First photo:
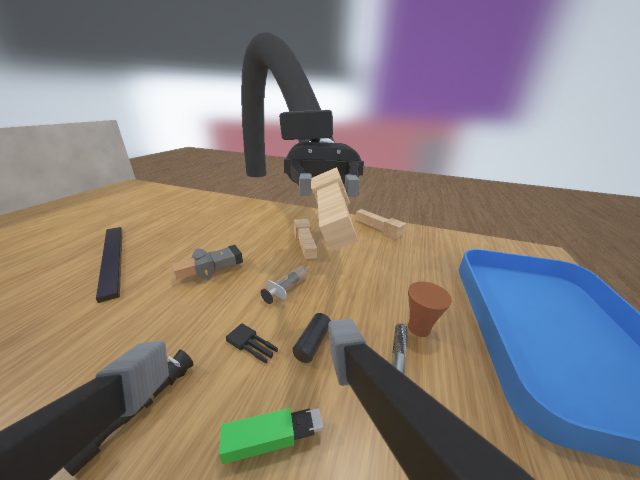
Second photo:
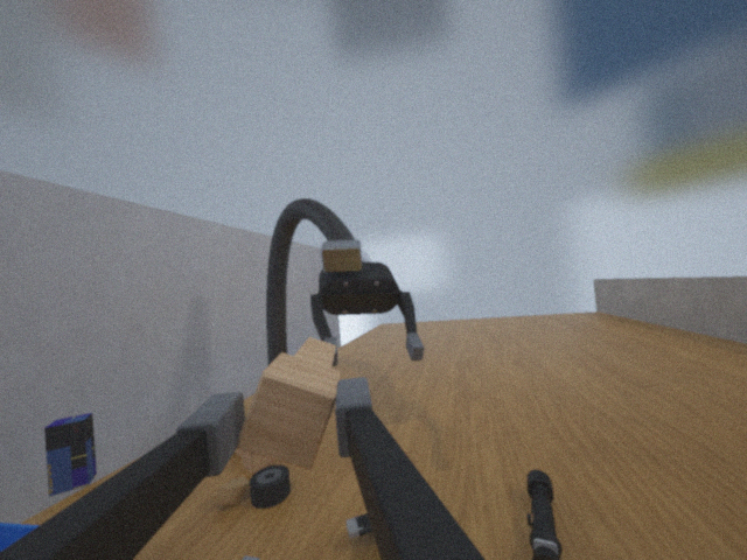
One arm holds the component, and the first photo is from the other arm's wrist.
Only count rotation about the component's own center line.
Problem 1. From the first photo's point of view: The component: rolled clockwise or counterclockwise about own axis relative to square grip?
Counterclockwise

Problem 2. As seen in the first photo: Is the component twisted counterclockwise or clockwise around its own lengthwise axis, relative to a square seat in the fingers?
Counterclockwise

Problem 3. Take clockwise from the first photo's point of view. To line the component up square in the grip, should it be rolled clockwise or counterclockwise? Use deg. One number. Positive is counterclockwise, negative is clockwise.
-24

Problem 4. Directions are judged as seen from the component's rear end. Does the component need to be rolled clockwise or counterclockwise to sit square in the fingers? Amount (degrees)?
Counterclockwise, 24°
